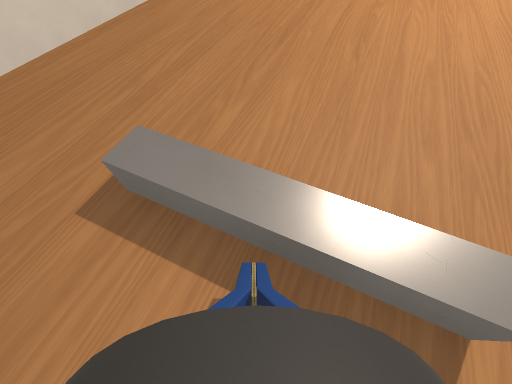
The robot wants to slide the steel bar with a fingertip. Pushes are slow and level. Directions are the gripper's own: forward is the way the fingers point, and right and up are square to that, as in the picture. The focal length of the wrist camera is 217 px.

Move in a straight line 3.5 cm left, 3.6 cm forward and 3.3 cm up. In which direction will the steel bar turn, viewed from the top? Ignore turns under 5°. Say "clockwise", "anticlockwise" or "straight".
clockwise

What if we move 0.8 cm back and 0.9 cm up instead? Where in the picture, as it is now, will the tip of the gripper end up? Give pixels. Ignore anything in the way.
(253, 277)

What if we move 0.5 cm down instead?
(254, 294)

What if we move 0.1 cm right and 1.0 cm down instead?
(256, 302)

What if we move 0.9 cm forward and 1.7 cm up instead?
(253, 242)

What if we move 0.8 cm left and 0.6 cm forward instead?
(238, 276)
